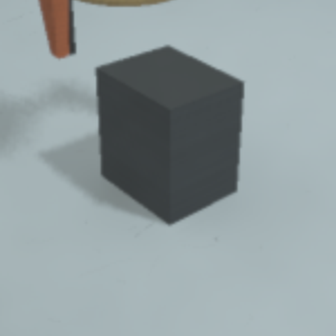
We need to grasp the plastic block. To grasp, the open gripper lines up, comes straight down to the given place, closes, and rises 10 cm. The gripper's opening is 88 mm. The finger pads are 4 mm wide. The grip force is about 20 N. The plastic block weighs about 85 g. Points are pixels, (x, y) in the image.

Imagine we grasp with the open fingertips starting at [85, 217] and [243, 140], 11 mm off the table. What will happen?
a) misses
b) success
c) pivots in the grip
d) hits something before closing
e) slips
b
